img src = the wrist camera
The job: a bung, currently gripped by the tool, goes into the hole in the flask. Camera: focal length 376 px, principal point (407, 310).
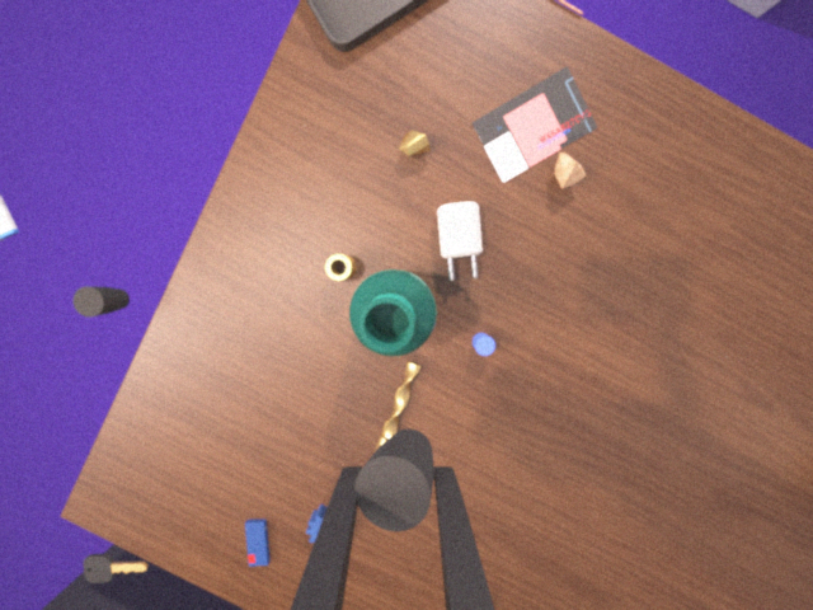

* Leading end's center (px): (410, 450)
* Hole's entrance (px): (386, 325)
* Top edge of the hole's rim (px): (386, 302)
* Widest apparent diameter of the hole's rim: 46 px
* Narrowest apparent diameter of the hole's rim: 45 px
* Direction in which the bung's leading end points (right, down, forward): [0.18, -0.06, 0.98]

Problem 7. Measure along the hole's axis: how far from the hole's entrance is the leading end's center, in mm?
Hard to tell from nearly end-on: roughly 30 to 50 mm. A side view would help.
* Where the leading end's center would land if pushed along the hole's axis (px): (411, 407)
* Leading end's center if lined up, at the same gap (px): (377, 343)

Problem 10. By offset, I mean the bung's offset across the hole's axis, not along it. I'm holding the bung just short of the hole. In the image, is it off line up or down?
down

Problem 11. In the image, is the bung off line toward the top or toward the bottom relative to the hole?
Toward the bottom

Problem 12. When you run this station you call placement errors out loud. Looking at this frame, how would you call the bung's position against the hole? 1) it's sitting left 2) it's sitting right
2

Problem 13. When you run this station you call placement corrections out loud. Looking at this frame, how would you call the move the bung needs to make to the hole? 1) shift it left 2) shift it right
1

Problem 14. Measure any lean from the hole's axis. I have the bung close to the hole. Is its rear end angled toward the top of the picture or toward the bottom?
Top
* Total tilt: 10 deg
